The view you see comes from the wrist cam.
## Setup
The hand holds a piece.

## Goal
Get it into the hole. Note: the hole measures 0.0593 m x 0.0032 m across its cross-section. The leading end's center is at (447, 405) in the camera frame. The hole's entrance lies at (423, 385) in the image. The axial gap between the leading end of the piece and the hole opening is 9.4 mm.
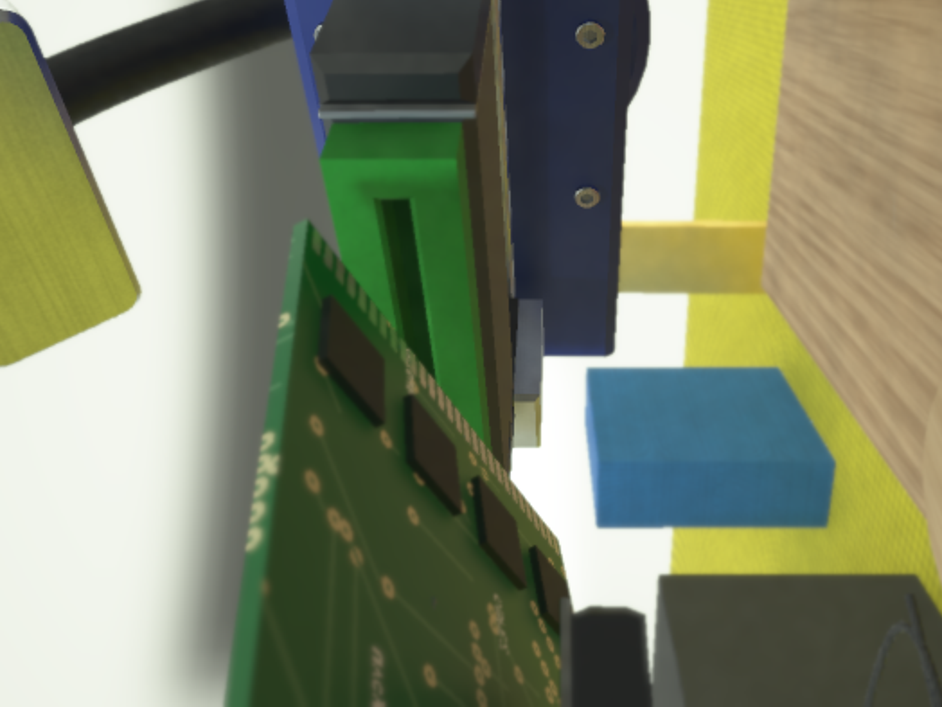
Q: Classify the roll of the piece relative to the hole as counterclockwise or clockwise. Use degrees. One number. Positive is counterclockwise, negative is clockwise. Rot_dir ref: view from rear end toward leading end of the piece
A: +24.5
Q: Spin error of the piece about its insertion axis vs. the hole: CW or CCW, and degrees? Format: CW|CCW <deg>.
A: CCW 24.5
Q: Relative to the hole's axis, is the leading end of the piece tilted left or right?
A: left
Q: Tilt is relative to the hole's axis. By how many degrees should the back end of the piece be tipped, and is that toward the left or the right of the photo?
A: 8.4°, toward the left.
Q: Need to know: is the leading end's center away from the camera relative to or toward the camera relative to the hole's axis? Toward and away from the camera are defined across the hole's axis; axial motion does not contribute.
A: toward
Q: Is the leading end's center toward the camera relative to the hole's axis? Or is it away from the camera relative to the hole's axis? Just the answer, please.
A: toward
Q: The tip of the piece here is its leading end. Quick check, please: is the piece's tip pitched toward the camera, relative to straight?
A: No
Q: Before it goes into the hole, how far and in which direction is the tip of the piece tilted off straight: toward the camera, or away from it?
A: 9.5° away from the camera
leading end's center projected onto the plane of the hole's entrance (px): (454, 346)
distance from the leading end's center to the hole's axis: 9 mm
